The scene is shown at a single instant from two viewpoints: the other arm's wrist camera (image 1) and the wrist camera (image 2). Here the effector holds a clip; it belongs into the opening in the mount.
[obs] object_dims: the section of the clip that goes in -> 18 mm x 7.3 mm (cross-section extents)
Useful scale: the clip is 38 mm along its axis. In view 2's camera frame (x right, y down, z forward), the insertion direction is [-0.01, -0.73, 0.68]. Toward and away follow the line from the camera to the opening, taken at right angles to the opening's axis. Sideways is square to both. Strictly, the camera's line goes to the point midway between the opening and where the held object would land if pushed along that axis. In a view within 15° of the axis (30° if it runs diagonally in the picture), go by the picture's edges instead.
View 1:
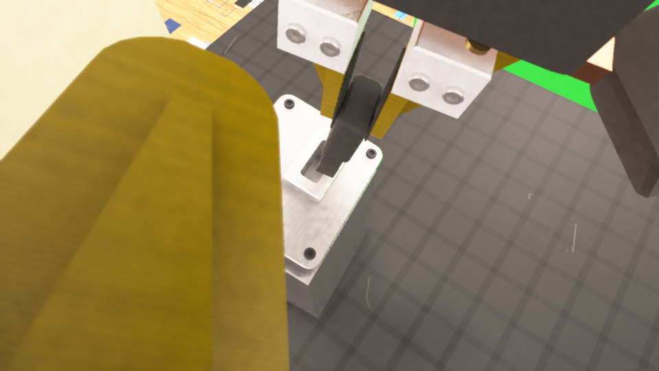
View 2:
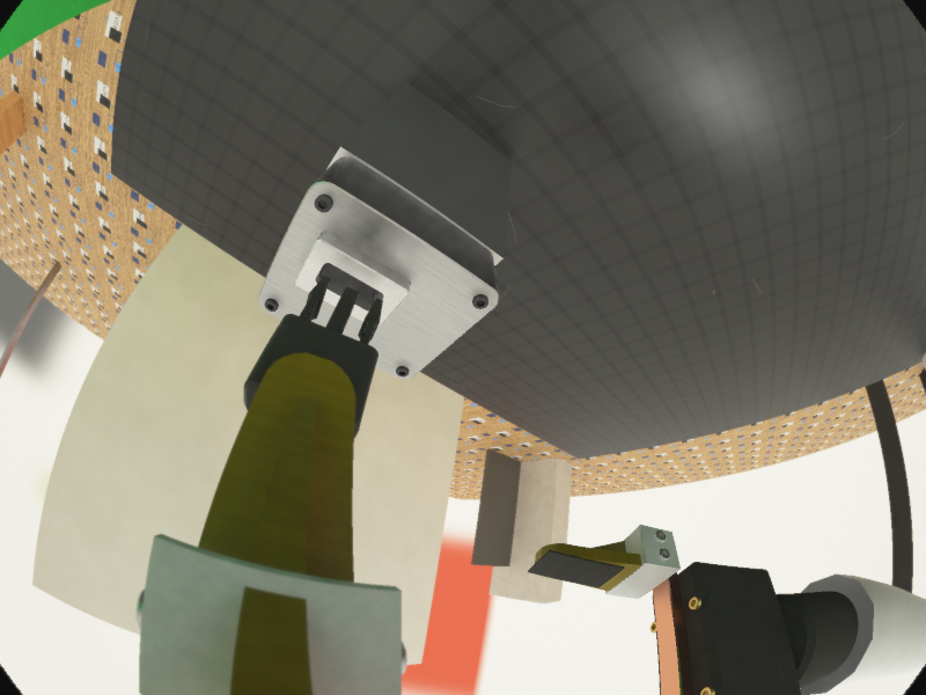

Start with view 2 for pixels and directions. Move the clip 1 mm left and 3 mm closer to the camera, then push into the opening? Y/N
No. That move goes the wrong way. Tilt the clip's back end 4 degrees right and 4 degrees farther from the camera, pivoting on its leading end. Roll it 12 degrees clockwise, as seen from its back end. Move the clip 1 mm left and 3 mm farther from the camera. Then slide it straight in.

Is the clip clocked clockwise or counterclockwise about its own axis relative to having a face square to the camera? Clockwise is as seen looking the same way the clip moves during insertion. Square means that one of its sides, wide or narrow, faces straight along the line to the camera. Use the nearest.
Counterclockwise
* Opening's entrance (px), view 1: (319, 160)
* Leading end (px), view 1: (330, 157)
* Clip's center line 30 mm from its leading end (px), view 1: (354, 115)
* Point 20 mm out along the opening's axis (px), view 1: (328, 137)
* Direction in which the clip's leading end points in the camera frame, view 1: [-0.27, 0.41, 0.87]
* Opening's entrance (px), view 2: (349, 288)
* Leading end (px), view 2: (349, 299)
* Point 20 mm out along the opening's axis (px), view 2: (330, 340)
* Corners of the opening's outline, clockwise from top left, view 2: (325, 260), (386, 295), (371, 313), (313, 281)
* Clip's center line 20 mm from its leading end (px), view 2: (324, 353)
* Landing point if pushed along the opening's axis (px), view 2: (356, 280)
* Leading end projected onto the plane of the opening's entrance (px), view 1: (327, 165)

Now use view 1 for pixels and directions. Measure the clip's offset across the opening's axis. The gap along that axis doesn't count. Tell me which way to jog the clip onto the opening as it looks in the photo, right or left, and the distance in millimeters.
Left, 3 millimeters

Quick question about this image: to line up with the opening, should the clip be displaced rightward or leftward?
It should be displaced leftward.

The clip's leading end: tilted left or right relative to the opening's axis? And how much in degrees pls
Left, 4 degrees

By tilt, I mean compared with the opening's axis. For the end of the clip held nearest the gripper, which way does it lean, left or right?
right
